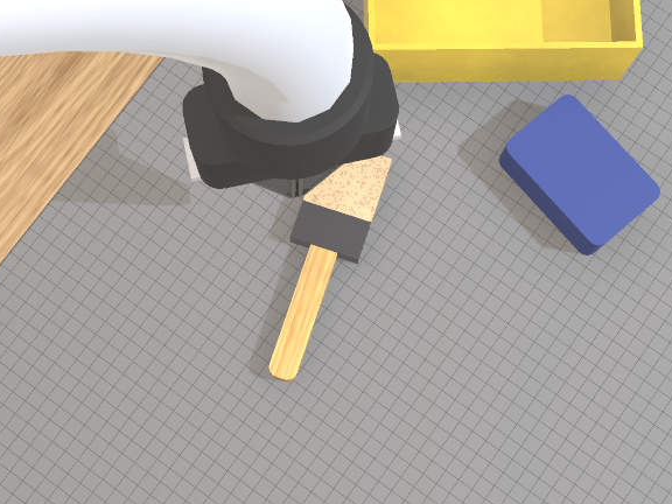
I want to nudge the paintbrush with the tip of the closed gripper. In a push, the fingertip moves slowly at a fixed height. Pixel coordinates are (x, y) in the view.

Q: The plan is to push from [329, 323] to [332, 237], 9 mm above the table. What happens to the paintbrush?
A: It slides along with almost no turn.
